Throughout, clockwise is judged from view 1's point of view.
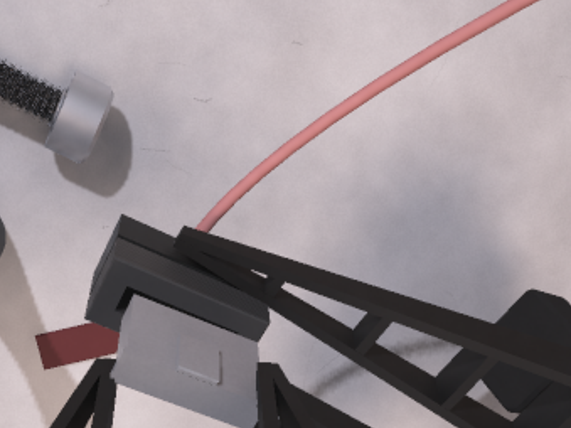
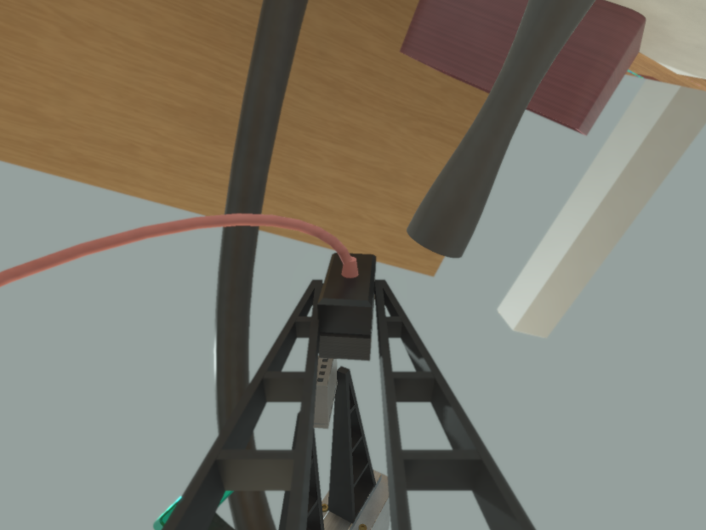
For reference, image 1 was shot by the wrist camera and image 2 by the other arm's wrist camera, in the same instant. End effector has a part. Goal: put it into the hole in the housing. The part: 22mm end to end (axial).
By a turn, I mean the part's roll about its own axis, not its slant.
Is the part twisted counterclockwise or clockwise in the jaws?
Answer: Clockwise
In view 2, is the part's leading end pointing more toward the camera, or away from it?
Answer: Toward
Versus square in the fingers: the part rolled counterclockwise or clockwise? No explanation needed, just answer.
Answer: Clockwise
